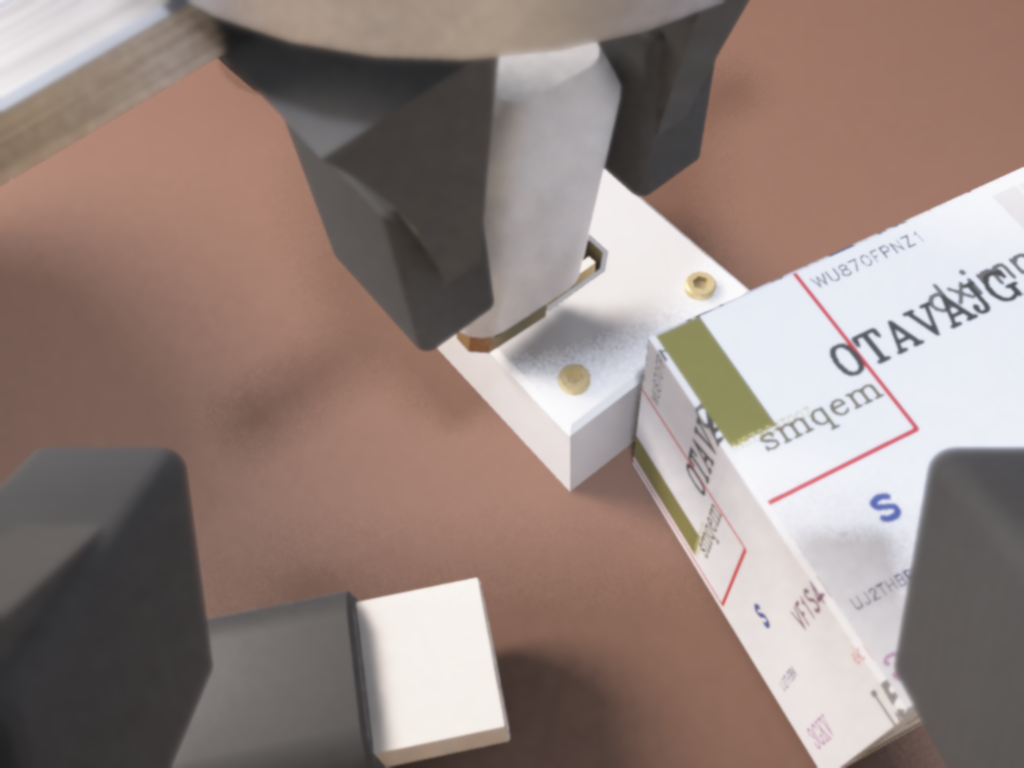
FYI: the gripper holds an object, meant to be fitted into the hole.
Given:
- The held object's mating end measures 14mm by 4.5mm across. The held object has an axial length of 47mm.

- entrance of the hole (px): [562, 277]
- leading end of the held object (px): [507, 324]
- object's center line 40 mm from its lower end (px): [533, 117]
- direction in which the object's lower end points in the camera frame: [-0.07, 0.49, 0.87]
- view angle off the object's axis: 32°
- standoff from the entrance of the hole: 3.0 mm
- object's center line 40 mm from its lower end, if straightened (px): [486, 112]
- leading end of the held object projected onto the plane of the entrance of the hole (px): [508, 336]
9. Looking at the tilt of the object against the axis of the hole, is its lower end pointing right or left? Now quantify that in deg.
left, 7°
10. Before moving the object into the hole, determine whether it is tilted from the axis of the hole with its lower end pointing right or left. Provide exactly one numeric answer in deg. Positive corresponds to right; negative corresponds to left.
-7
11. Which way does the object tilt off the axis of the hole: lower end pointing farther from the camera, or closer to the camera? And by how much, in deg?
farther, 1°
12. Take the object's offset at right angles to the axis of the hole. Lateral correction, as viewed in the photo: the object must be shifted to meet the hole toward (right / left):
Right
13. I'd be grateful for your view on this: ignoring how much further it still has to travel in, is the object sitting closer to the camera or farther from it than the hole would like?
closer
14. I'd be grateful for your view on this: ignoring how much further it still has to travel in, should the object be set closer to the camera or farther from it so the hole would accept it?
farther
